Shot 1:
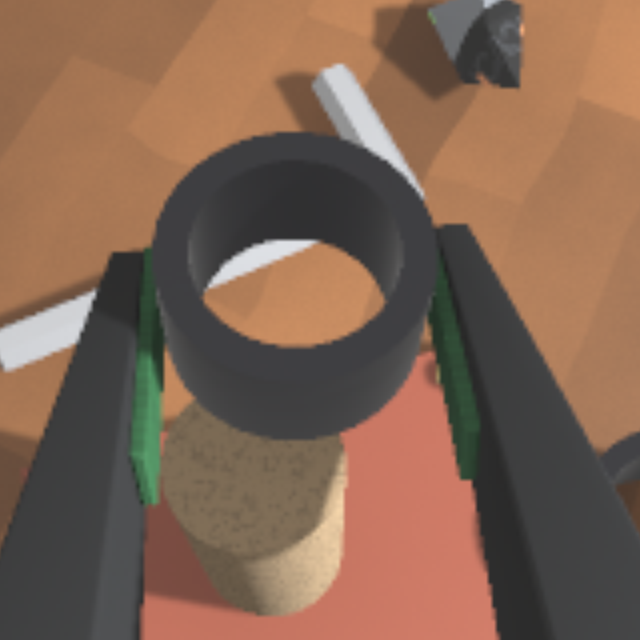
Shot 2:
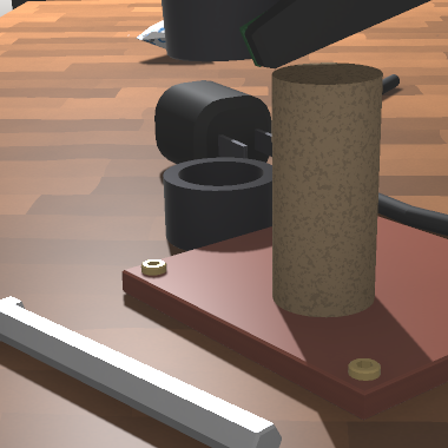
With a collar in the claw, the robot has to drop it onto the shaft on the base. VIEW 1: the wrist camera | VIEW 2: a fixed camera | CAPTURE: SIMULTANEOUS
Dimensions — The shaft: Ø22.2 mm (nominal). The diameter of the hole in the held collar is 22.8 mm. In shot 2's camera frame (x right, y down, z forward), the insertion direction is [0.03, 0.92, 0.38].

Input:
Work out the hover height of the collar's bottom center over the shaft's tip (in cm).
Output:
0.6 cm
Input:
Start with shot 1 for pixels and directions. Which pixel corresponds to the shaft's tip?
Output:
(252, 463)
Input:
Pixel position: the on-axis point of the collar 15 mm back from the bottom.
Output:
(295, 259)
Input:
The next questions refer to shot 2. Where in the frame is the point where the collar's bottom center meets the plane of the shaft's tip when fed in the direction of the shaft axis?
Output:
(244, 76)
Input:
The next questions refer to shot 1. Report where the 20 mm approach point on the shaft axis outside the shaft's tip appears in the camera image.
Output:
(240, 410)
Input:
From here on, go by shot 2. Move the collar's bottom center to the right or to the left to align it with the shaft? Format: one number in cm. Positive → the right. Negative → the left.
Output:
1.7
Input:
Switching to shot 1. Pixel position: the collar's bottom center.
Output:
(293, 321)
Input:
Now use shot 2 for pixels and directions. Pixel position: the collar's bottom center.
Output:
(243, 47)
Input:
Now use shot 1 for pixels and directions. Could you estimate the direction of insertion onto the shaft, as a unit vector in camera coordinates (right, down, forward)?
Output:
[0.11, 0.49, 0.87]
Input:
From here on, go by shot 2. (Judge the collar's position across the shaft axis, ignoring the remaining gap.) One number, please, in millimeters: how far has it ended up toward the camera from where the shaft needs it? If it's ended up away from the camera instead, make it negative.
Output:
+2 mm
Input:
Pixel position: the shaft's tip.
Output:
(327, 73)
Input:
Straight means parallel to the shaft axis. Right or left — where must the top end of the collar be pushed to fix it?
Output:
It must be pushed to the right.
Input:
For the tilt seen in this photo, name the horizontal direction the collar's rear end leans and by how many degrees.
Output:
Left, 3.8°
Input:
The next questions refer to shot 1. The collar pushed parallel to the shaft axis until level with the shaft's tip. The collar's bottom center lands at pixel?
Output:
(294, 339)
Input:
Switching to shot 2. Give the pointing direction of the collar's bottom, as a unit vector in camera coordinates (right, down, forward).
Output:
[0.09, 0.93, 0.36]
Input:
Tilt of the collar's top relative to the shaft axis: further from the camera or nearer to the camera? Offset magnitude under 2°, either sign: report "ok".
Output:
ok
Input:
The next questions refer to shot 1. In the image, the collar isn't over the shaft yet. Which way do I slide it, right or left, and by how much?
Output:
Left, 7 mm
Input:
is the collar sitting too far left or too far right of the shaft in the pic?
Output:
too far right
